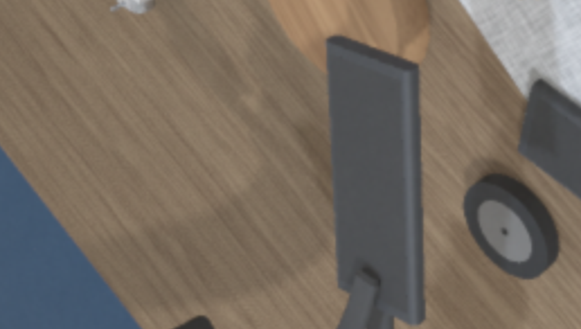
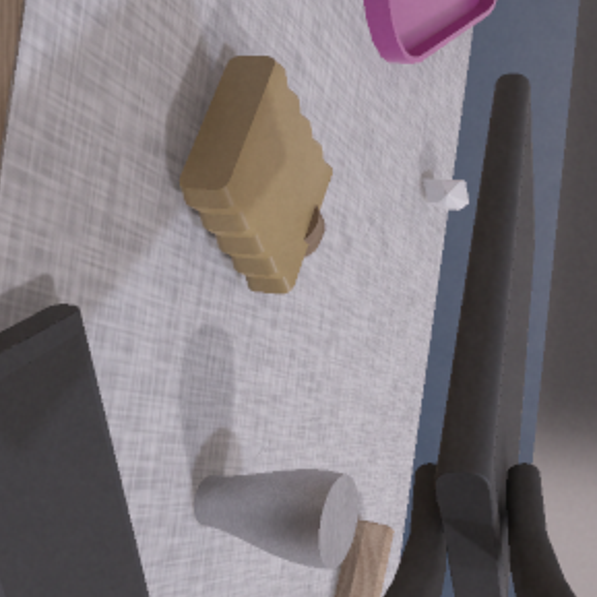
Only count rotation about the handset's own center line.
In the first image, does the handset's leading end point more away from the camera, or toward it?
toward
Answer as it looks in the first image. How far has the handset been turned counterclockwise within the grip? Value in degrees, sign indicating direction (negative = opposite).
-5
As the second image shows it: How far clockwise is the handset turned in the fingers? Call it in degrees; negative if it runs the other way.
-5
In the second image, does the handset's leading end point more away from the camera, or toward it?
away
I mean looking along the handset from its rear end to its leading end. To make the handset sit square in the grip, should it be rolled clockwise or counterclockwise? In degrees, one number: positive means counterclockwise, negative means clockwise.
-5
